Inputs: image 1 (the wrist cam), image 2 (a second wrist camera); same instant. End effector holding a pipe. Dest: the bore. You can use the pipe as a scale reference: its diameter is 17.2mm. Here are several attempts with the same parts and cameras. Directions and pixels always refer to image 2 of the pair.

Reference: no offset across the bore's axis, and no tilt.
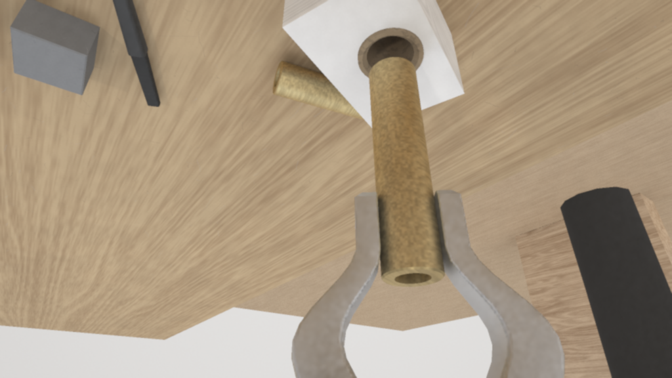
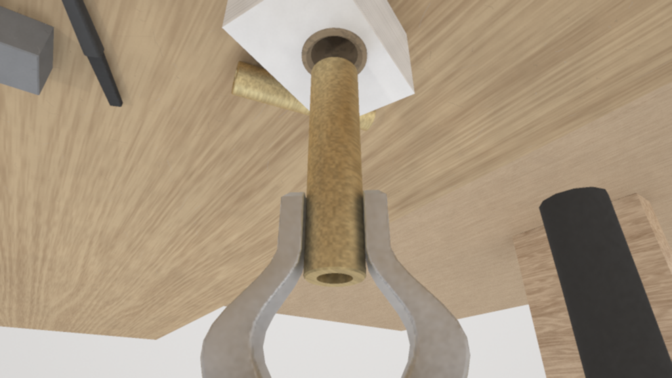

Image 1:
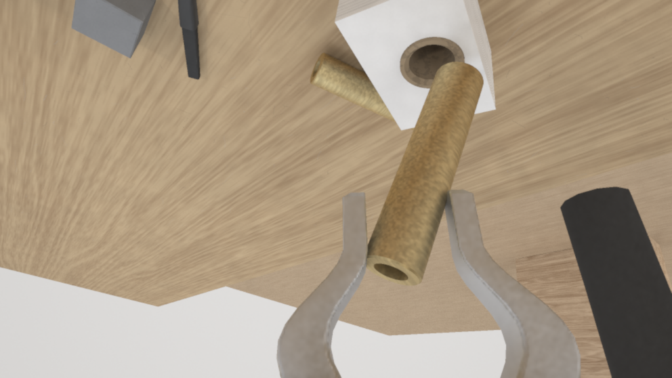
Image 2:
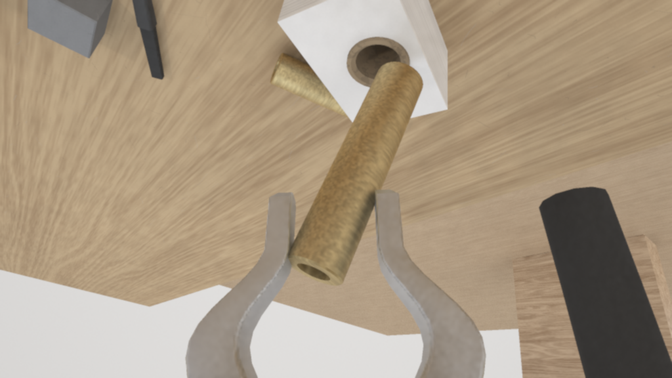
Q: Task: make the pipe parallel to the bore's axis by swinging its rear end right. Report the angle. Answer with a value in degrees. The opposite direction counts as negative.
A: 15

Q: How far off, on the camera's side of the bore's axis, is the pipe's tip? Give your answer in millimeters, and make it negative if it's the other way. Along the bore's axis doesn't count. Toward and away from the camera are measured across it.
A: 7

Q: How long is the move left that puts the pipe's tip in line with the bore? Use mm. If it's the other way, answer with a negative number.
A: 9
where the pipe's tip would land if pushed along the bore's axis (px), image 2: [401, 53]

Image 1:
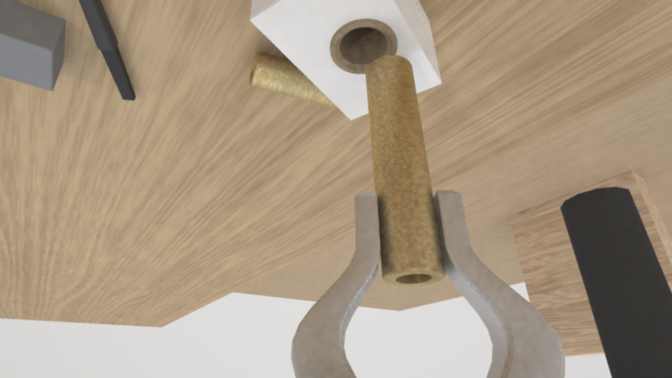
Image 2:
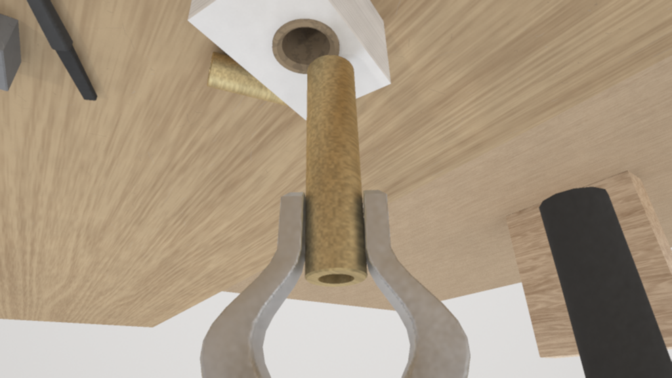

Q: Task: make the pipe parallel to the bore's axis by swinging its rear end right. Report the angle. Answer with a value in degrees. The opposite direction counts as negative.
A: 0

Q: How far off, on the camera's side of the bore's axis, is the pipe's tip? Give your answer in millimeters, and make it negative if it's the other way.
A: -2

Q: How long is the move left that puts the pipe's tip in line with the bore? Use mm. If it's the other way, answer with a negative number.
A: 9
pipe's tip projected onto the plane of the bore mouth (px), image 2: [330, 55]
